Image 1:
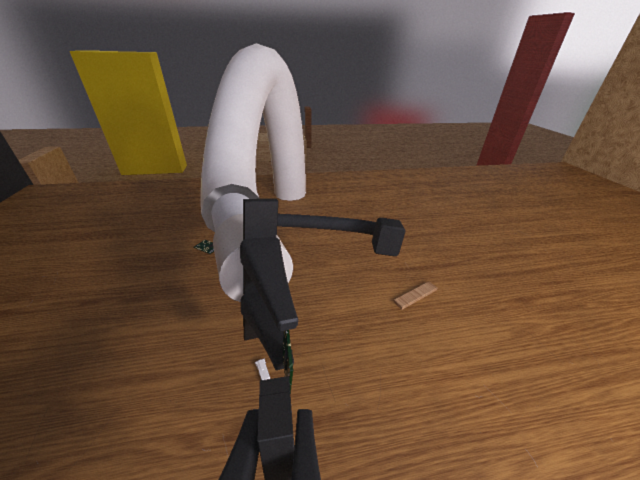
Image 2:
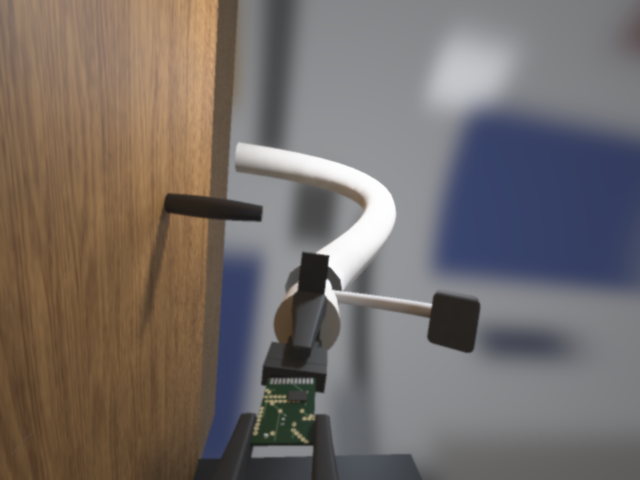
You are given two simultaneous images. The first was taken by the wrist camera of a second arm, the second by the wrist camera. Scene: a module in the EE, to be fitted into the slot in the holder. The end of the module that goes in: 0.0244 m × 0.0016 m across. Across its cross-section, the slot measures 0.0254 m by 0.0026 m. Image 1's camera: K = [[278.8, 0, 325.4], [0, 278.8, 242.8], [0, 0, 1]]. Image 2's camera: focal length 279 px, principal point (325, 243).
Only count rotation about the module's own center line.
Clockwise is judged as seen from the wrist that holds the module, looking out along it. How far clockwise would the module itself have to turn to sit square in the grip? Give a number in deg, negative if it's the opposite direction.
0
